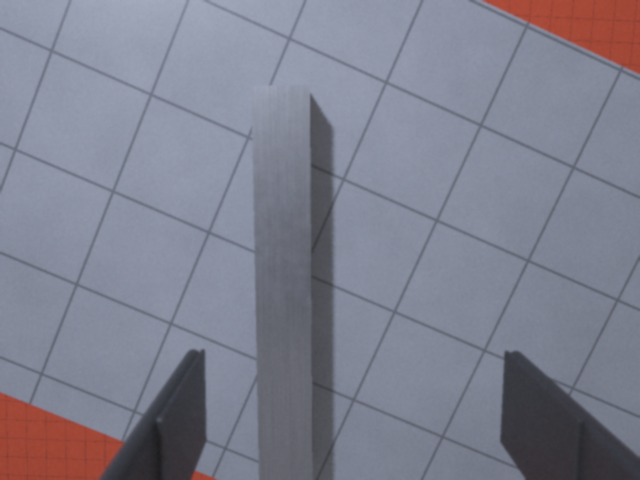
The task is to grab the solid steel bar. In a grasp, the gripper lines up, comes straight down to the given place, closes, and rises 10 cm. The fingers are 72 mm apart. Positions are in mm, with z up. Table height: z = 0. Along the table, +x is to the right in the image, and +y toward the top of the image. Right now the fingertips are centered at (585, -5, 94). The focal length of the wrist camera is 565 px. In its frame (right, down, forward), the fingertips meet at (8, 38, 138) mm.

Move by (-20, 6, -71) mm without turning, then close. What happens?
The fingers miss it, and close on air.
